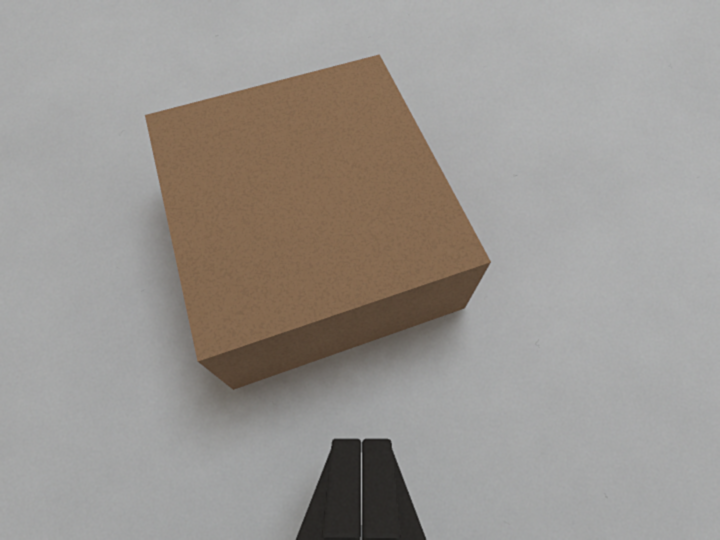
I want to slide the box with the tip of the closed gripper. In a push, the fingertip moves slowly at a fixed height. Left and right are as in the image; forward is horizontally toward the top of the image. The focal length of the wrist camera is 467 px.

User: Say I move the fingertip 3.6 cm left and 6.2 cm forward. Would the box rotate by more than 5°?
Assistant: Yes.
